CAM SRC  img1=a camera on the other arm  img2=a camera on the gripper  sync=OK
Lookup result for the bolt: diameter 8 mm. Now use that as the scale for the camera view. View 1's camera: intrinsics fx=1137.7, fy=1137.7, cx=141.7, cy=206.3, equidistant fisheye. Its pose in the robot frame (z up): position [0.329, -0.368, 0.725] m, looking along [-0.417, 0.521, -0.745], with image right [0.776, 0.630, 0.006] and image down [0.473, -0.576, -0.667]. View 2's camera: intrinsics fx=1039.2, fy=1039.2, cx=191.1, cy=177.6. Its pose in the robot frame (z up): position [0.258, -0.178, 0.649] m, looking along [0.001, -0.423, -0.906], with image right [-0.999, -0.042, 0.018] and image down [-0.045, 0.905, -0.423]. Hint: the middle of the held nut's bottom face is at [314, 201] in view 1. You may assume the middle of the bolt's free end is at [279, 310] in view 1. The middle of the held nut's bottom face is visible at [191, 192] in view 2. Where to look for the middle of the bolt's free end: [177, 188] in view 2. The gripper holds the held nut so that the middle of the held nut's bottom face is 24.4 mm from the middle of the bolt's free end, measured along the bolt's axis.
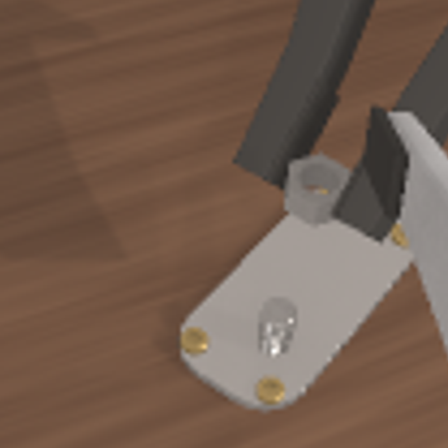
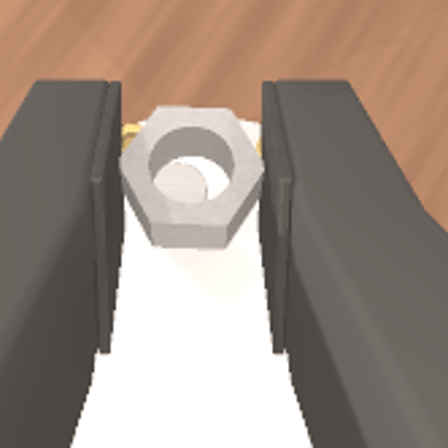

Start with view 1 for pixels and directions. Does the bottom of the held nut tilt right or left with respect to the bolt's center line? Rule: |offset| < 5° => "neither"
neither
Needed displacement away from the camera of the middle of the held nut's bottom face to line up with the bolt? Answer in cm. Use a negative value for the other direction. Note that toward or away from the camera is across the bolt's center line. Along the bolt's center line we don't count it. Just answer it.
-1.11
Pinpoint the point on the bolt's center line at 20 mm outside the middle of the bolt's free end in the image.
[289, 251]
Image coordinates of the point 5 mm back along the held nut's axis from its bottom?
[318, 185]
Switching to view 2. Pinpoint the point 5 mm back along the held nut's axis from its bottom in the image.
[191, 172]
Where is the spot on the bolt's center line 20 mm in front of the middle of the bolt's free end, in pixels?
[178, 114]
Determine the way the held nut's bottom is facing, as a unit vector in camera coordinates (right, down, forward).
[0.00, 0.42, 0.91]
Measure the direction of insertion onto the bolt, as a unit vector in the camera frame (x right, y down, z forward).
[-0.02, 0.42, 0.91]
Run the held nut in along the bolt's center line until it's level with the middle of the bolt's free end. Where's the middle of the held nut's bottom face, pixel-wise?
[188, 271]
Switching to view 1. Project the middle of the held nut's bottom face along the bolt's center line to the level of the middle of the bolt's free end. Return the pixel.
[301, 273]
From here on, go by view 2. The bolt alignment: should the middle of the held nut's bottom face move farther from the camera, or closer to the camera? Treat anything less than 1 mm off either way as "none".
Farther
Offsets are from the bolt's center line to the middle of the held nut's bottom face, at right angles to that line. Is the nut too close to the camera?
Yes.
